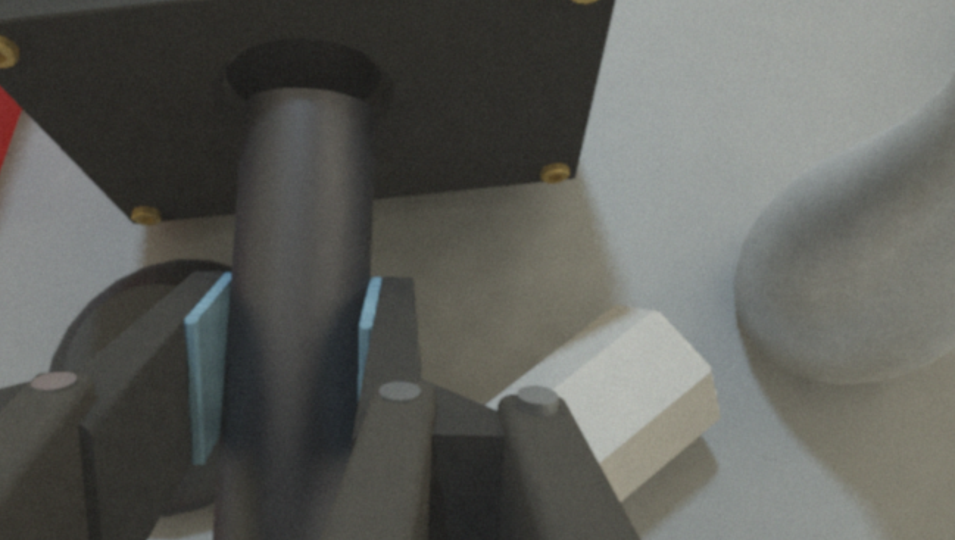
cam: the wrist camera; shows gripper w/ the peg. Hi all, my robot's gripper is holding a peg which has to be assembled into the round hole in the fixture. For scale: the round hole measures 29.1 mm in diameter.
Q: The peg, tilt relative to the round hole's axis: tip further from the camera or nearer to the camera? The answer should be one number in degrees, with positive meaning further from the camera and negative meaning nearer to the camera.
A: -15.0

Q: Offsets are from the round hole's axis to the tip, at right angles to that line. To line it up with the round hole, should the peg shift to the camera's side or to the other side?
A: the other side

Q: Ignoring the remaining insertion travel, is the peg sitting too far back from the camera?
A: No.

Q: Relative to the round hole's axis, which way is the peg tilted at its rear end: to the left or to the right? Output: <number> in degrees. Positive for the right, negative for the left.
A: -4.3

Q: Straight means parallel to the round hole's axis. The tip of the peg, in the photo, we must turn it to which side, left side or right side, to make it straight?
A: left
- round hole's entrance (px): (305, 97)
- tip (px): (310, 112)
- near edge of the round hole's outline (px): (303, 46)
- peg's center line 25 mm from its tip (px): (303, 250)
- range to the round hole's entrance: 14.7 cm
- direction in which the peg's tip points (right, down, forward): [0.03, -0.99, 0.17]
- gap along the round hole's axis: 4.7 mm
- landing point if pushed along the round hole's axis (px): (310, 91)
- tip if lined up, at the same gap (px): (305, 118)
